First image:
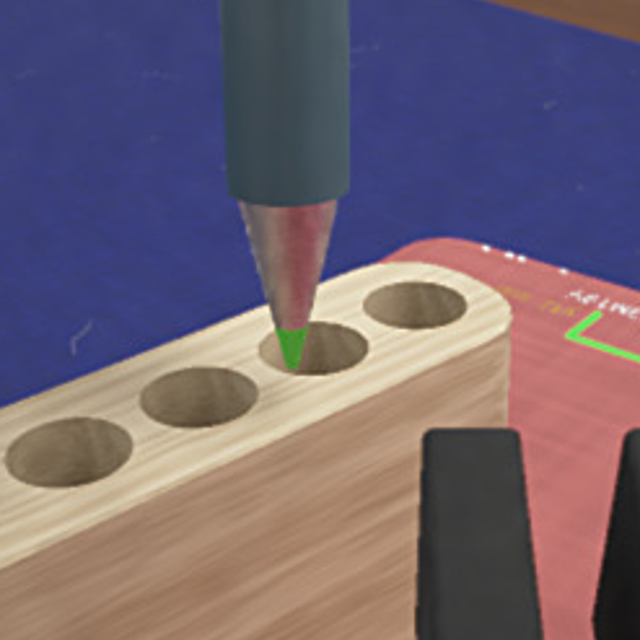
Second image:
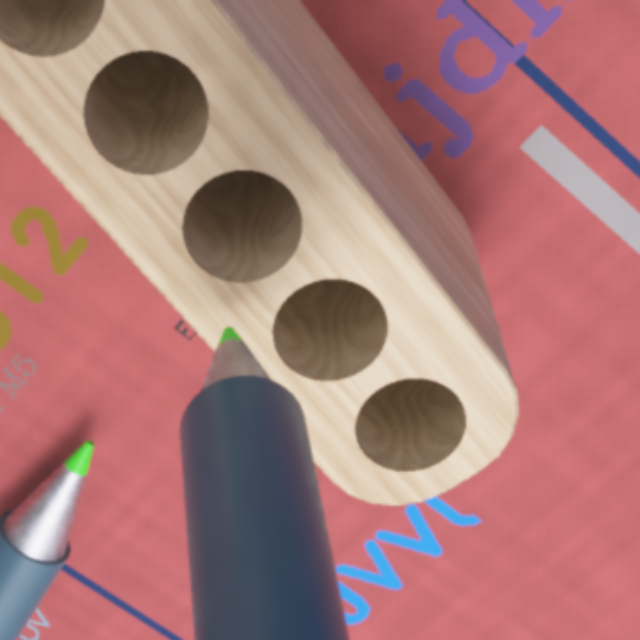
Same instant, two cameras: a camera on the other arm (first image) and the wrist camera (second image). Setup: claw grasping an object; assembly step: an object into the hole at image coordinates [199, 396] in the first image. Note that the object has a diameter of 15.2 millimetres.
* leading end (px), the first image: (292, 366)
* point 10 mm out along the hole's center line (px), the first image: (194, 329)
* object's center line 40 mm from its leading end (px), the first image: (285, 62)
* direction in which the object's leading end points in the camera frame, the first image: [0.00, 0.94, 0.35]
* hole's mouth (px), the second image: (242, 227)
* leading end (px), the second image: (229, 331)
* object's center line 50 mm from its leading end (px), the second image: (260, 561)
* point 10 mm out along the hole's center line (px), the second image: (242, 261)
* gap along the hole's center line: 5 mm
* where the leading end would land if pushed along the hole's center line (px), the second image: (229, 313)
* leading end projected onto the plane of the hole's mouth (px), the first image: (293, 399)
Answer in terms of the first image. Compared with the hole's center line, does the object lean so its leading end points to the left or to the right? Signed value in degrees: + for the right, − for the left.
-1
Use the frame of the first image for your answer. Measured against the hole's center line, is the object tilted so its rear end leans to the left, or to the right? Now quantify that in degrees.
right, 1°
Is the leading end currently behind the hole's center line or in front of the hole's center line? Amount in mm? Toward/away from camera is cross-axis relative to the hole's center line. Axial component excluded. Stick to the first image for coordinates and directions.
in front, 2 mm
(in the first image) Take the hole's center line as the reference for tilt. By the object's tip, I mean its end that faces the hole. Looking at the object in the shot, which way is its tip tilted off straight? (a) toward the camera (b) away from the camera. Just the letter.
a
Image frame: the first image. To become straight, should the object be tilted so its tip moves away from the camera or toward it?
It should be tilted so its tip moves away from the camera.
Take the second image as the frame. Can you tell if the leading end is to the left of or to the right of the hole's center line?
left
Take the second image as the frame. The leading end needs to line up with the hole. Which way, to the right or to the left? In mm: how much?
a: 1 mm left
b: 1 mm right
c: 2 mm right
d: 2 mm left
c
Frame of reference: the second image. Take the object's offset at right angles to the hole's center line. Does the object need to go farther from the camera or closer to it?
Closer to the camera, by 12 mm.
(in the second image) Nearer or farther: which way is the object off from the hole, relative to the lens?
Farther
